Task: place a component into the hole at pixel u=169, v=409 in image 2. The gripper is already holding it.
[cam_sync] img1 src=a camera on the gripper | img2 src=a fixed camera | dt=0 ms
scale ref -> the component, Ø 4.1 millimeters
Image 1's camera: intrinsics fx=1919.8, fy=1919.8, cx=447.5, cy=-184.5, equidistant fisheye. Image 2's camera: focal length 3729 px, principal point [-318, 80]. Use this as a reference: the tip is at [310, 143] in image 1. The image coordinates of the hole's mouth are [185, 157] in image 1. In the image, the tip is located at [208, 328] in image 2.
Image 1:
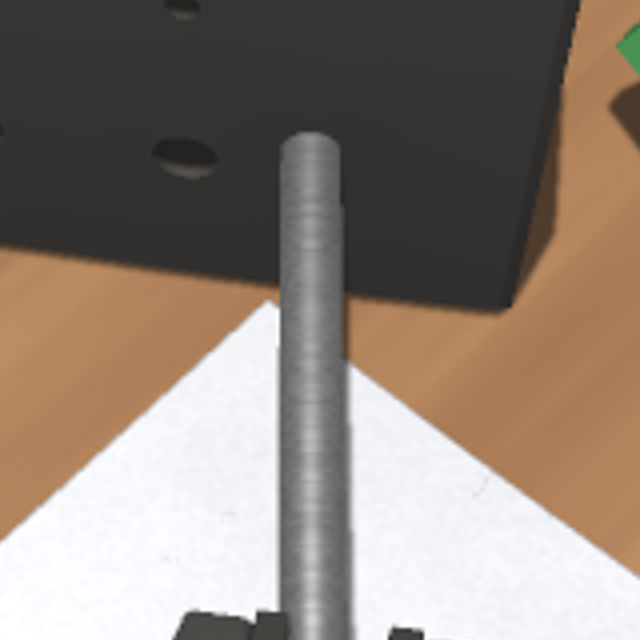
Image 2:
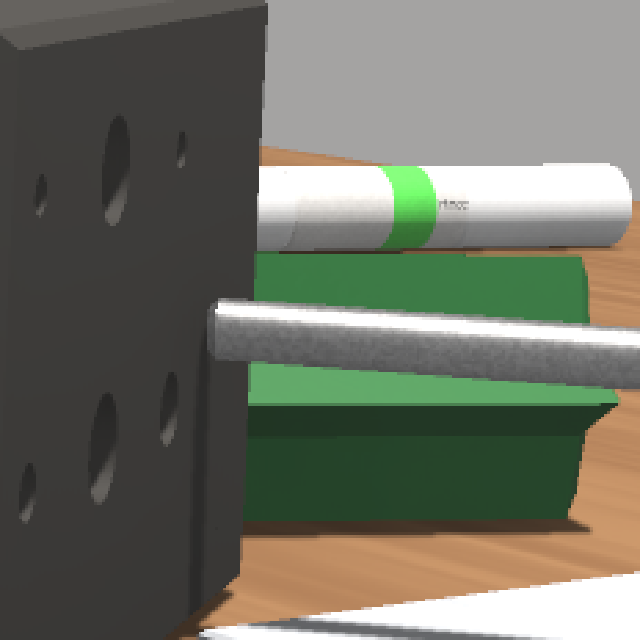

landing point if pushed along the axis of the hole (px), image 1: [311, 139]
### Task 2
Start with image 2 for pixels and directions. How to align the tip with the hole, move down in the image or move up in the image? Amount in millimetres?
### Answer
down, 5.5 mm
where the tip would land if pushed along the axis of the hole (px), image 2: [203, 327]
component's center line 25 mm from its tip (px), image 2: [591, 355]
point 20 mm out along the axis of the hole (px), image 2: [479, 438]
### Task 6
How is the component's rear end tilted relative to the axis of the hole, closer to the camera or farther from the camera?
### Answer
farther
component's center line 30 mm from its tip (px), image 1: [311, 535]
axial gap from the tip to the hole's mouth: 0.3 mm
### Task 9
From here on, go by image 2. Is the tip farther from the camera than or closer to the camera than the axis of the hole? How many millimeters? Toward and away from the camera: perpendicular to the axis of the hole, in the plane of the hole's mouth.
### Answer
farther, 8.3 mm
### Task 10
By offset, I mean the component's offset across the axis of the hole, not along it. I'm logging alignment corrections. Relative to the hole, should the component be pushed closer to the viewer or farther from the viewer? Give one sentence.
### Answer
It should be pushed closer to the viewer.
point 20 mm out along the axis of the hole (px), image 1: [136, 397]
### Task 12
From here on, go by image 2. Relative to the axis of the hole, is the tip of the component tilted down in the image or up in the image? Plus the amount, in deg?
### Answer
down, 1 degree
